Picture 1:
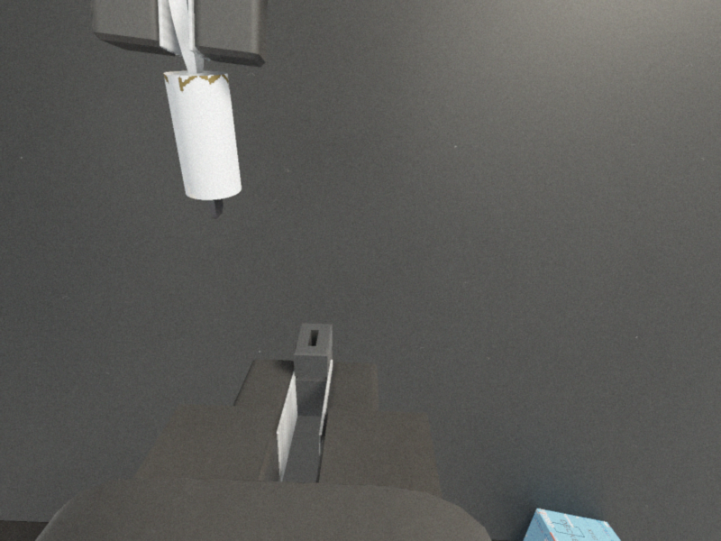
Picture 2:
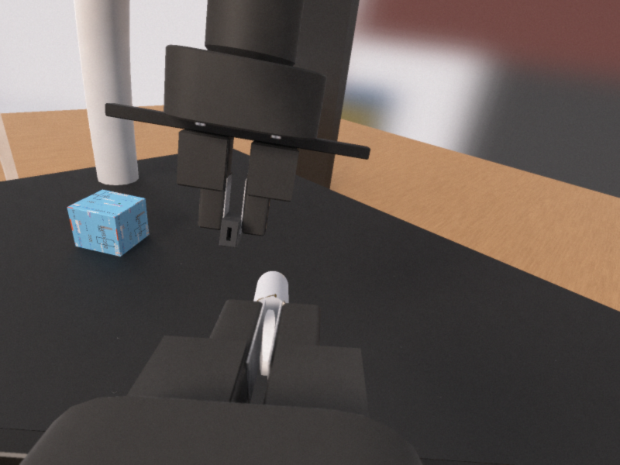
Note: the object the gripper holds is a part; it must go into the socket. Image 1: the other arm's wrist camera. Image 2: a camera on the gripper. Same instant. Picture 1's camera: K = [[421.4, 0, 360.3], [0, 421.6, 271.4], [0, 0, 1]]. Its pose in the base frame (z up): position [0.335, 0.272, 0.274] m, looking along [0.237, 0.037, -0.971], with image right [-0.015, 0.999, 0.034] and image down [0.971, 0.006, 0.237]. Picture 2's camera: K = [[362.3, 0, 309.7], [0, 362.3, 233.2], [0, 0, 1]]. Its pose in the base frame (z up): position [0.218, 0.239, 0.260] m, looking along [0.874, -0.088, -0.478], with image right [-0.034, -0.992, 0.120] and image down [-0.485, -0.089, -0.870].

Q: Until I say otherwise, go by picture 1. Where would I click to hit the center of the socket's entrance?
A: [313, 337]
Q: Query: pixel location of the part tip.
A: [217, 215]
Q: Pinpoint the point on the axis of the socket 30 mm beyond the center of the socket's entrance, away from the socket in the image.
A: [309, 236]
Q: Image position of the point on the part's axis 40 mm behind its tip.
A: [191, 37]
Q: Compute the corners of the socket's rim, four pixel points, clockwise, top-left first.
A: [311, 329], [318, 330], [316, 346], [307, 345]
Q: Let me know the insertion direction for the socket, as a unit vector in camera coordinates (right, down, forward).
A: [-0.02, 0.87, 0.49]
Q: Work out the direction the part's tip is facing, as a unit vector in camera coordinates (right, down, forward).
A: [-0.02, 0.87, 0.49]
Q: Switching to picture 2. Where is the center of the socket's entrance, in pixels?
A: [228, 234]
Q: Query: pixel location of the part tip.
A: [273, 281]
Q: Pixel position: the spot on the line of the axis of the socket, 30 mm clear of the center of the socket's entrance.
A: [218, 250]
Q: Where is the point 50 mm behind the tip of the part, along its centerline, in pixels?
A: [267, 340]
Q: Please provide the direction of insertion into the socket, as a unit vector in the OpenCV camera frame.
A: [-0.06, -0.23, 0.97]
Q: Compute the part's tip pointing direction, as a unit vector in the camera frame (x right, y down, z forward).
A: [-0.06, -0.23, 0.97]
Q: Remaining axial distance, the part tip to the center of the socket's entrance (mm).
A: 30.4 mm
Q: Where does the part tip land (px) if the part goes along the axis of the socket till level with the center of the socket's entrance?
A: [275, 259]
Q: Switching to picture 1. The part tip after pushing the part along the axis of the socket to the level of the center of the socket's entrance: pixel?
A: [232, 312]
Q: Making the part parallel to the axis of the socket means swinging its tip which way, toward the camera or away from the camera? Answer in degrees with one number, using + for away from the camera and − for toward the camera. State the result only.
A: 0
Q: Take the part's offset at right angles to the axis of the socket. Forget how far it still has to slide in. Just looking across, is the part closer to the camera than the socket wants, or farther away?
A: farther away
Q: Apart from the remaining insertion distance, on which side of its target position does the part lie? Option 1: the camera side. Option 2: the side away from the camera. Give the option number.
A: 2
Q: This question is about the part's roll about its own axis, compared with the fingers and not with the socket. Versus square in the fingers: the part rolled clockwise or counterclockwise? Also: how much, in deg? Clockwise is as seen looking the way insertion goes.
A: clockwise, 4°
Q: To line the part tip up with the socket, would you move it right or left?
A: right
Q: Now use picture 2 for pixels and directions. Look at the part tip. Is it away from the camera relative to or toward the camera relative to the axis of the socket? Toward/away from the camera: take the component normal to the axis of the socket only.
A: away
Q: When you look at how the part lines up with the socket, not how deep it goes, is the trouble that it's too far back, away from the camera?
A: Yes
